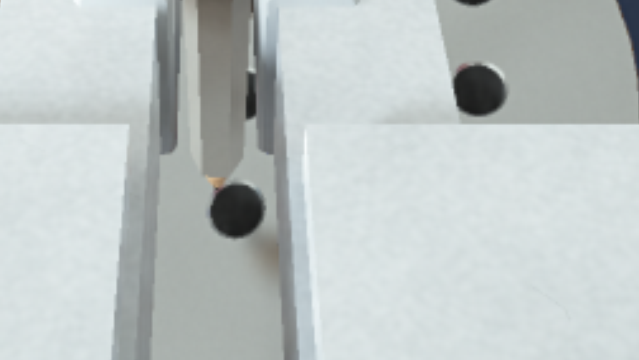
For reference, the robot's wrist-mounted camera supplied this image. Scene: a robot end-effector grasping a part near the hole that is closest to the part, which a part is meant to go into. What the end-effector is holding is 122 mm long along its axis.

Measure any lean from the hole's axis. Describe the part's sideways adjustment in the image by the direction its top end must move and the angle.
Left, 12°
